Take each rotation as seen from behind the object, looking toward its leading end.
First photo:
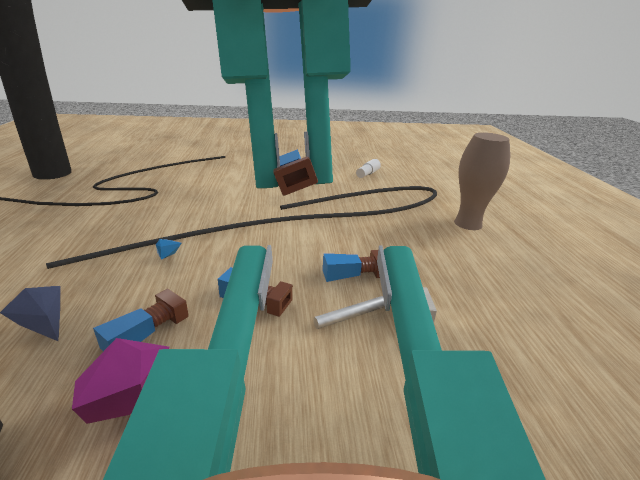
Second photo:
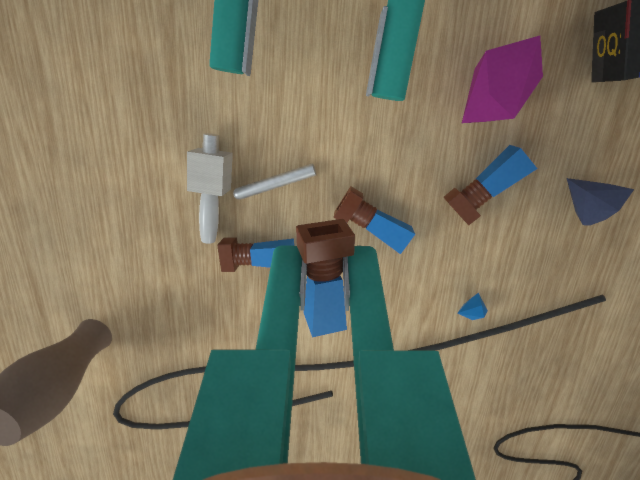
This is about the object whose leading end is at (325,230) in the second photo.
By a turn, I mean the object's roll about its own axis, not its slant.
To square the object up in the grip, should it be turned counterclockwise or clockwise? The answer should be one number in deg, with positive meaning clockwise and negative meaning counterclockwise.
-16.8
